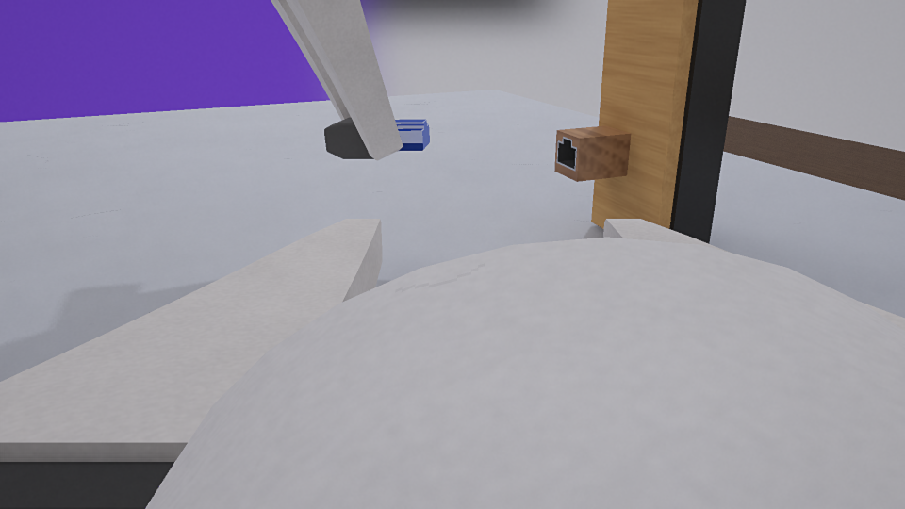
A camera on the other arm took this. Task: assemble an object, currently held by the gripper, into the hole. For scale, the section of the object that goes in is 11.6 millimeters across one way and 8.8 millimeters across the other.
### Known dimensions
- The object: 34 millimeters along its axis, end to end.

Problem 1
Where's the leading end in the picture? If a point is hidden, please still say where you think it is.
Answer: x=426, y=137

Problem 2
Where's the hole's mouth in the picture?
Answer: x=566, y=155

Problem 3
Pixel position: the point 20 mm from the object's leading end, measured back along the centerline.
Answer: x=368, y=137

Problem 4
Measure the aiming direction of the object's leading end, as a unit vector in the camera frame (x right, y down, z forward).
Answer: [0.99, 0.02, -0.17]

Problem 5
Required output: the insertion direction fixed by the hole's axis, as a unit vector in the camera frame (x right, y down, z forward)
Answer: [0.94, -0.14, 0.32]

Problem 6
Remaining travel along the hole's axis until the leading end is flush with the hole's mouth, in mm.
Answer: 53.5 mm

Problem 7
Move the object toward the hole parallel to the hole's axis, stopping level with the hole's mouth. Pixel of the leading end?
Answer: x=567, y=124

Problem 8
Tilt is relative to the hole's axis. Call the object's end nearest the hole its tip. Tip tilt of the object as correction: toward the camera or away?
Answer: As correction, the tip should be tilted 30° away from the camera.

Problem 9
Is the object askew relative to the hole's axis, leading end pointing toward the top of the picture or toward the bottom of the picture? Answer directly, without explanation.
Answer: Down

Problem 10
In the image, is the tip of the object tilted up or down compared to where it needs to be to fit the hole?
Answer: down

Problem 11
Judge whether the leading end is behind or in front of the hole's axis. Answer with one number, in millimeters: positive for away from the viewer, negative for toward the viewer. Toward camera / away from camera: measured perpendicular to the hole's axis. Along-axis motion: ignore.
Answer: -2.1

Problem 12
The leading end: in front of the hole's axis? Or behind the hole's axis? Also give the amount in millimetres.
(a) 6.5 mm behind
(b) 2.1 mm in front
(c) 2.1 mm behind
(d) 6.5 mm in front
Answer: b
